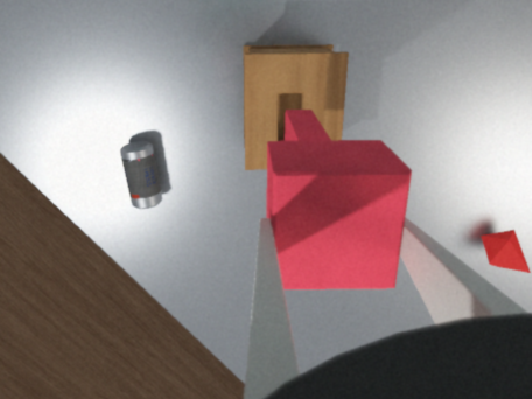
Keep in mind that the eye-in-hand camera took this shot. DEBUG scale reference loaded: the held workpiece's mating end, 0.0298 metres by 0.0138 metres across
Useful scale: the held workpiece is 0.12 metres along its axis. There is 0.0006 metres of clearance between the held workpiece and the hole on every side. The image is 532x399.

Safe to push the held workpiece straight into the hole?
Yes. It's lined up and straight, so push it straight in.
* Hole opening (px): (289, 118)
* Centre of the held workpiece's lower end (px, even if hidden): (297, 136)
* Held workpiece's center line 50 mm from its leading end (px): (309, 165)
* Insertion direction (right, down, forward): [-0.01, -0.42, 0.91]
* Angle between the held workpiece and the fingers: 0.3°
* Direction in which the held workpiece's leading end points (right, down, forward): [0.00, -0.41, 0.91]
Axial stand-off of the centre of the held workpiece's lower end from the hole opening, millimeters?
Unclear when looking along the axis: probably 19 to 51 mm. A side view would help.
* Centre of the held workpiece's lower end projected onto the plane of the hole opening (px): (289, 118)
